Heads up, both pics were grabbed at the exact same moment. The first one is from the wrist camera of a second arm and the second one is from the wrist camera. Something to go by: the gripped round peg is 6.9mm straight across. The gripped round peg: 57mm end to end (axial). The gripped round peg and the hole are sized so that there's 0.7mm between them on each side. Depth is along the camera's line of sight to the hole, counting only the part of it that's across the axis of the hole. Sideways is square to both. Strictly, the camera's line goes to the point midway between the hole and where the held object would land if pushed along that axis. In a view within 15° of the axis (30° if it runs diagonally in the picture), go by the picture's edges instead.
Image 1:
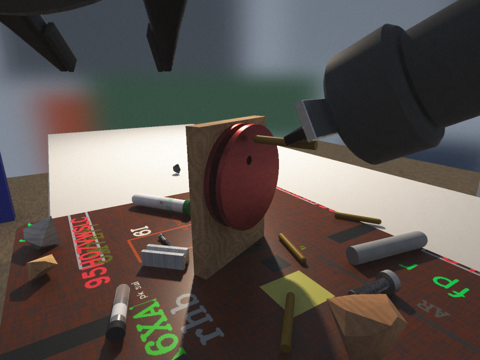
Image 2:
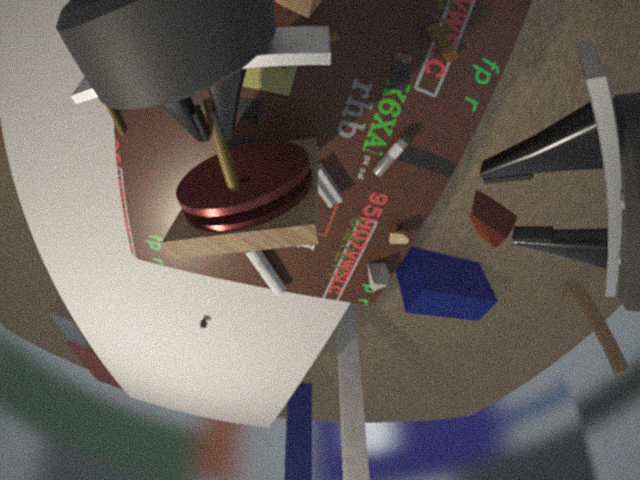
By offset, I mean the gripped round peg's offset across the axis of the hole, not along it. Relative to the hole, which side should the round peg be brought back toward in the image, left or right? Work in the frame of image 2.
Right
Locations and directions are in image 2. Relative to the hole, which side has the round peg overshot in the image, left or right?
Left
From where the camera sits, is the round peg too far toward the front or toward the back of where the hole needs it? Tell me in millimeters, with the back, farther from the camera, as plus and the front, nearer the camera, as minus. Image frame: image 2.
-17.5 mm
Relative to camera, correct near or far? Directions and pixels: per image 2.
Far
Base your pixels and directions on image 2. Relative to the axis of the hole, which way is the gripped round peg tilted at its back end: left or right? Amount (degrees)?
0 deg
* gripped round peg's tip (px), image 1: [253, 138]
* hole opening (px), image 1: [249, 160]
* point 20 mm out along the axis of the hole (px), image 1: [268, 163]
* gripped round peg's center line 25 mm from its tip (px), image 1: [279, 141]
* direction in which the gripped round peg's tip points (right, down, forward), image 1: [-0.82, -0.17, 0.55]
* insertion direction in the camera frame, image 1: [-0.82, -0.16, 0.55]
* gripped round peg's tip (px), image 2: [235, 190]
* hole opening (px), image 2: [245, 179]
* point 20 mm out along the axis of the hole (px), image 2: [237, 151]
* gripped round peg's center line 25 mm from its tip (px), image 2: [223, 152]
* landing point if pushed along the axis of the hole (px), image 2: [236, 195]
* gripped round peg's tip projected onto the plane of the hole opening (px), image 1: [250, 138]
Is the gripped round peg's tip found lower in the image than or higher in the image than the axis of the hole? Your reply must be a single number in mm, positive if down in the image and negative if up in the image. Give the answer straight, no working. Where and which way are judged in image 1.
-18.9
